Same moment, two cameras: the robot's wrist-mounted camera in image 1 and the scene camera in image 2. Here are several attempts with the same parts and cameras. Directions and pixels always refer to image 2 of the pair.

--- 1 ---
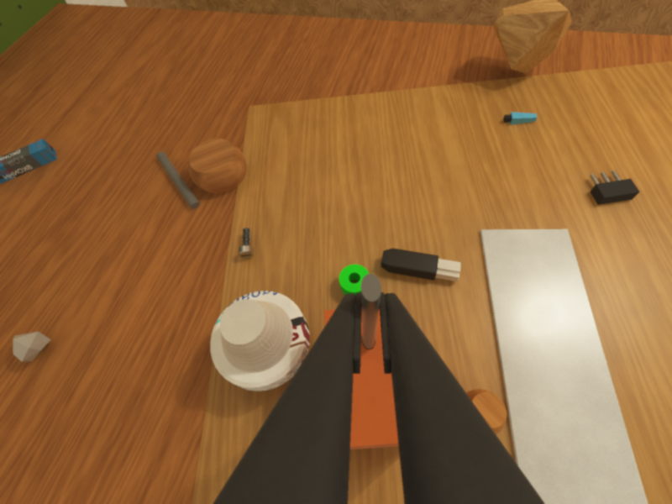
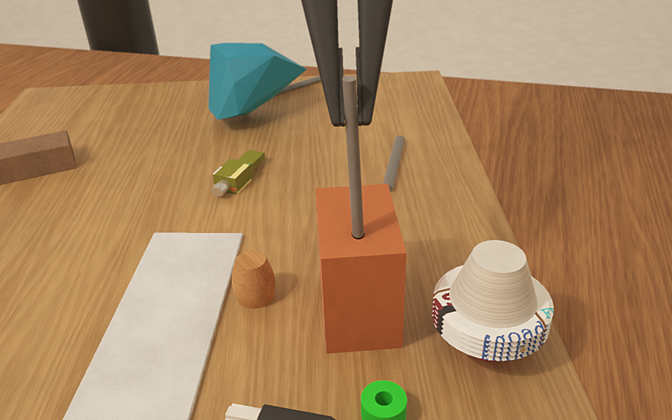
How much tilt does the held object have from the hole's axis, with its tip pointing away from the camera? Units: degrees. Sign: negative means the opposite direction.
-5
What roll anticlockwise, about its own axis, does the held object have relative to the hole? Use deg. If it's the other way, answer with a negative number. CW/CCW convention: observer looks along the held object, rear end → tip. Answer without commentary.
0
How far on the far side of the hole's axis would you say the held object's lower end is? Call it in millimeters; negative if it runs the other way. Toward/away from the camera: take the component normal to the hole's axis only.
0.0
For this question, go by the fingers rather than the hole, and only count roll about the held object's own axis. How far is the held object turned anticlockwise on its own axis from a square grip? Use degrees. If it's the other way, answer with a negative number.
5
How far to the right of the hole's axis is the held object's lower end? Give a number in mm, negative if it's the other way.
0.0
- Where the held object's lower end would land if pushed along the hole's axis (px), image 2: [358, 234]
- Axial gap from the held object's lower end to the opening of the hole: 0.5 mm

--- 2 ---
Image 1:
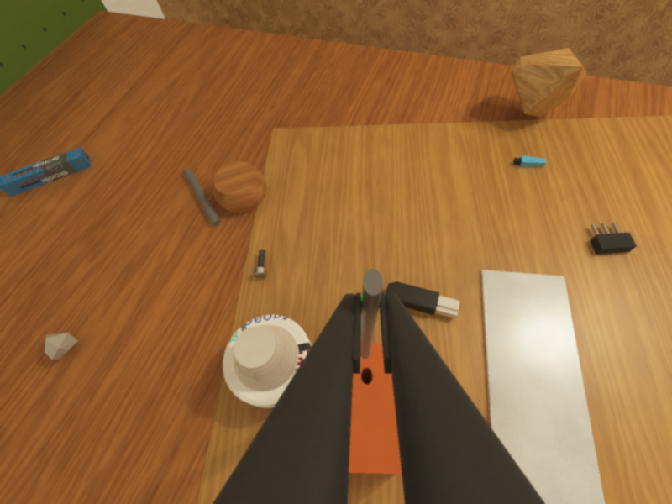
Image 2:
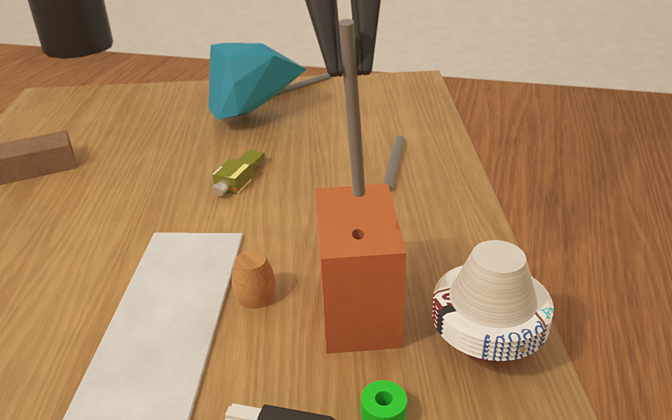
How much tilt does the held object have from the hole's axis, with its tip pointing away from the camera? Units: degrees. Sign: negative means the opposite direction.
0
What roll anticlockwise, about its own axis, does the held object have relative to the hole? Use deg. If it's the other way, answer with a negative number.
0
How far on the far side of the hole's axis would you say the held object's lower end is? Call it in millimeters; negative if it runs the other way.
-6.5
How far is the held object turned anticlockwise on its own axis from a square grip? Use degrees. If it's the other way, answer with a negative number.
0
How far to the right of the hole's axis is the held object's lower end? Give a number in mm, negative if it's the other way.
0.7
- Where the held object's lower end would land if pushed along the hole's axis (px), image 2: [359, 242]
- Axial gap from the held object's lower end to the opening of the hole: 28.3 mm

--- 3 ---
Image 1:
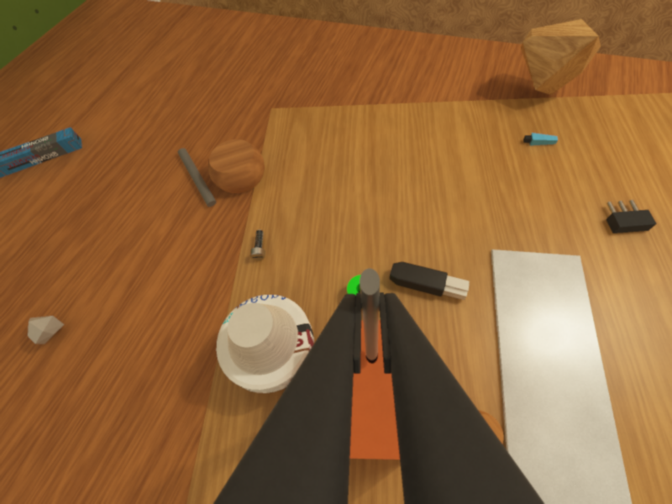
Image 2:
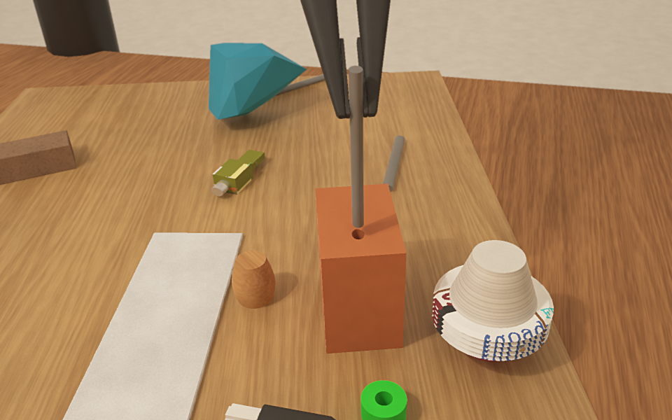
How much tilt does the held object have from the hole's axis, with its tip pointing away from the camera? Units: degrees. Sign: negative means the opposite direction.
0
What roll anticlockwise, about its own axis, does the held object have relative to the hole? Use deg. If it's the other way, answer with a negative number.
0
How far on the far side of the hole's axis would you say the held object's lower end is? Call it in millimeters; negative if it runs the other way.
0.0
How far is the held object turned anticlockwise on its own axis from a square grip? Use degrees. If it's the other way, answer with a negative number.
0
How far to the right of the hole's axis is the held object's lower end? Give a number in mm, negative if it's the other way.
0.0
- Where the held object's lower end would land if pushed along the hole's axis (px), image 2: [358, 234]
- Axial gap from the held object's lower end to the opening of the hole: 6.6 mm
